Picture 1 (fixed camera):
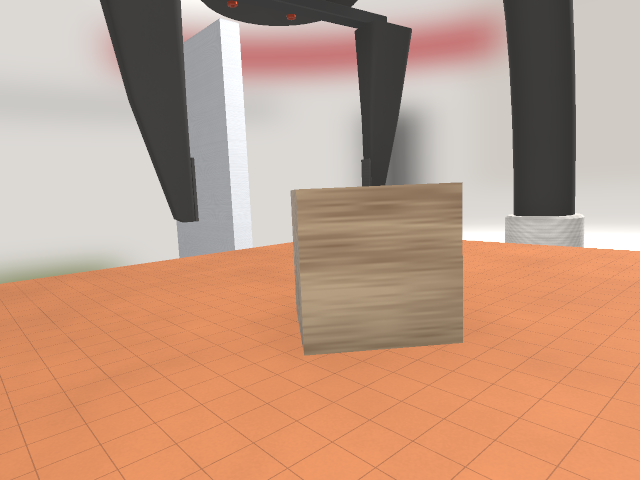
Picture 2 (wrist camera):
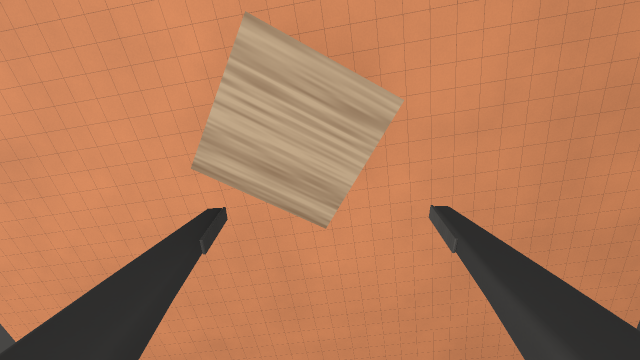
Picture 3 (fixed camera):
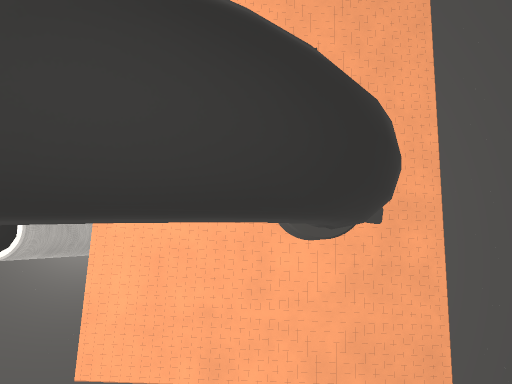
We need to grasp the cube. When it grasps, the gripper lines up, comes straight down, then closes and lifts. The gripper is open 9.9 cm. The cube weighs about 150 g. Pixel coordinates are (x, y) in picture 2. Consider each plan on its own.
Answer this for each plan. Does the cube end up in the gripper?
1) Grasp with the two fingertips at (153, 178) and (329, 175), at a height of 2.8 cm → No.
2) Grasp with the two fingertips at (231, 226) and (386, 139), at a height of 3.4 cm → No.
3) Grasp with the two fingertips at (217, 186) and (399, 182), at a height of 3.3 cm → No.
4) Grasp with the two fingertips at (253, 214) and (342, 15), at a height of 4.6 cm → Yes.
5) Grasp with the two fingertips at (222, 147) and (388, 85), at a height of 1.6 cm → Yes.
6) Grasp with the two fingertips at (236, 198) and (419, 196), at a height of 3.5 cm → No.
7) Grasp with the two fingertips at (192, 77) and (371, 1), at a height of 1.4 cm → No.
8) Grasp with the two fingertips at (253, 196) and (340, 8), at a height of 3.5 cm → Yes.
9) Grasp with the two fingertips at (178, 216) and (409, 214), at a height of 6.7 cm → No.
